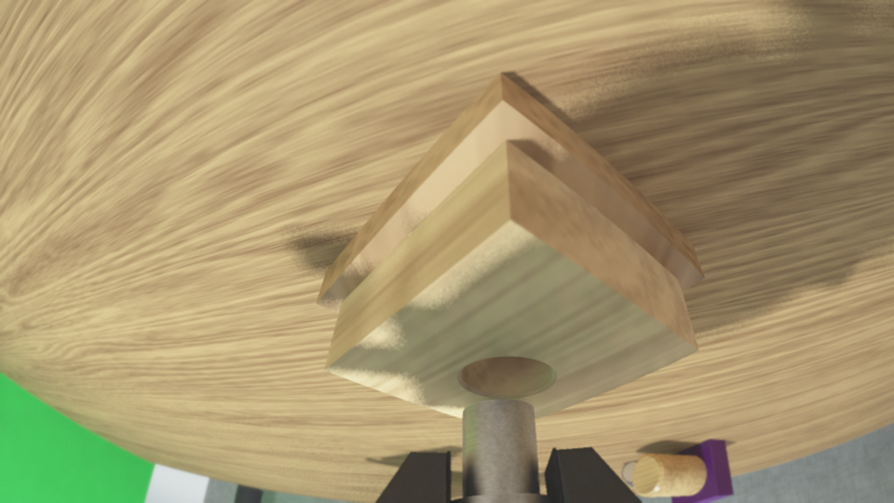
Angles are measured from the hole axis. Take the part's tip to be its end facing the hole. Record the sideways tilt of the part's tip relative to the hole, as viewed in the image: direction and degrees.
Left, 3.3°
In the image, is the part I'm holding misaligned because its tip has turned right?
No
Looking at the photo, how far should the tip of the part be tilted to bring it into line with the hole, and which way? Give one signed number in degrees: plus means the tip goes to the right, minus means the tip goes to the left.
3.3°
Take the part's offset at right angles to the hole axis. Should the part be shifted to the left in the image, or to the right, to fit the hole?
It should be shifted to the right.
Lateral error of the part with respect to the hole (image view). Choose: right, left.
Left
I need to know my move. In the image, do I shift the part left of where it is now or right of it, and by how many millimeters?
Right of it, 1.7 mm
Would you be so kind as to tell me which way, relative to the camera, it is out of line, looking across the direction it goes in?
Away from the camera
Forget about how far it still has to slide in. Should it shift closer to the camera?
Yes
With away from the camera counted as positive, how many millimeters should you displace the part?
-7.0 mm
